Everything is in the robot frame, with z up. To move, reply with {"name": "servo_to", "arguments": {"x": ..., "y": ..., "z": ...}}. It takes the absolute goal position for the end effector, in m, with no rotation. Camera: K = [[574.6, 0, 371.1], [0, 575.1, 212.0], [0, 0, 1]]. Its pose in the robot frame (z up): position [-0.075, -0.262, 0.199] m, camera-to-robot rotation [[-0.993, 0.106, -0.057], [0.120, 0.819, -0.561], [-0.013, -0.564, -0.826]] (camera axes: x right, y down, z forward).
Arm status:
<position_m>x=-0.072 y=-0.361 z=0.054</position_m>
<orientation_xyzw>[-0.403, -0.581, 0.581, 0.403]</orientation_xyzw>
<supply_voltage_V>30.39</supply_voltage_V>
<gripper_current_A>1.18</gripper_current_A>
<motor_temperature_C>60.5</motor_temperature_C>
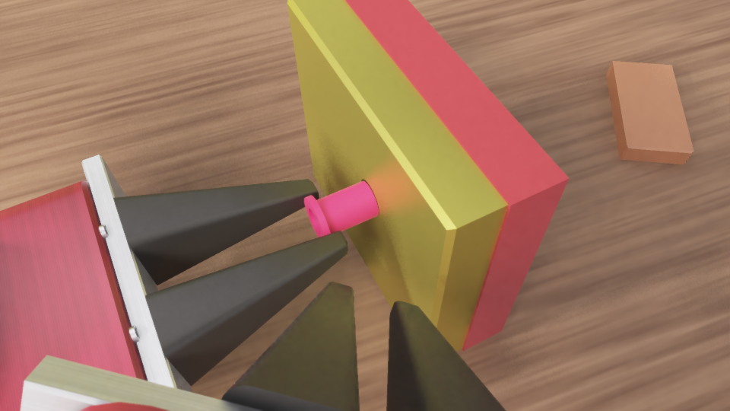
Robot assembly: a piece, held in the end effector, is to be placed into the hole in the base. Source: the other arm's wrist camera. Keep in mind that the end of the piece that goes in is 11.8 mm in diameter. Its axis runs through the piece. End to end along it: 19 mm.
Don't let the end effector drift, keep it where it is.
{"name": "servo_to", "arguments": {"x": -0.072, "y": -0.361, "z": 0.054}}
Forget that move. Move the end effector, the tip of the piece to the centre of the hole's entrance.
{"name": "servo_to", "arguments": {"x": -0.072, "y": -0.361, "z": 0.054}}
